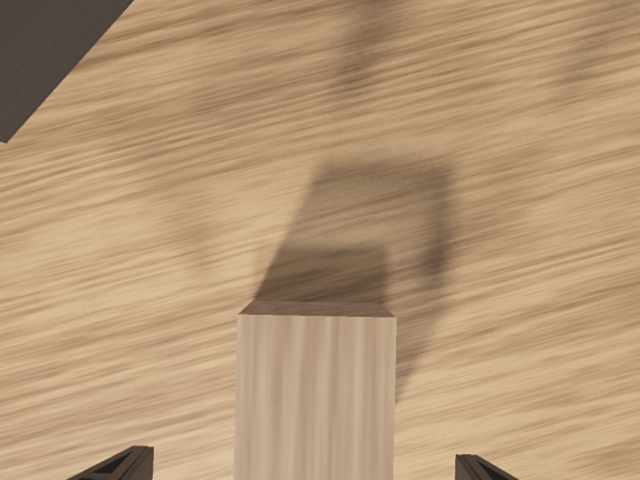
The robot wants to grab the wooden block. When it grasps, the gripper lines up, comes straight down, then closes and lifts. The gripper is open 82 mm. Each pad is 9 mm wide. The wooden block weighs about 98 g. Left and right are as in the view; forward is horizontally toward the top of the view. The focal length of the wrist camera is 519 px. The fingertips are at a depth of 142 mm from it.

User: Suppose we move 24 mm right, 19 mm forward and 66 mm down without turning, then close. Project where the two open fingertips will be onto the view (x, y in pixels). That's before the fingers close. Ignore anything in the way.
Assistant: (263, 346) and (467, 352)

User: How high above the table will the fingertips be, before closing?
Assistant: 22 mm

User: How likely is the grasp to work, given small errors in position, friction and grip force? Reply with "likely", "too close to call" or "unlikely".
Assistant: unlikely

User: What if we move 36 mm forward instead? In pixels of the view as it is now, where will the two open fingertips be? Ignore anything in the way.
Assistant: (154, 329) and (454, 338)

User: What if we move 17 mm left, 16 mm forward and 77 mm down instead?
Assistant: (168, 347) and (363, 353)

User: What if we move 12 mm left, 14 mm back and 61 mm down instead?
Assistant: (171, 432) and (381, 437)

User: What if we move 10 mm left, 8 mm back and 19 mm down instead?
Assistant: (140, 462) and (405, 469)

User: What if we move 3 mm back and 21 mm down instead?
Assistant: (172, 445) and (434, 452)

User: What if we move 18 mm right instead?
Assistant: (219, 461) and (519, 469)

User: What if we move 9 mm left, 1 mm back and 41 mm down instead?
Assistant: (162, 415) and (396, 421)
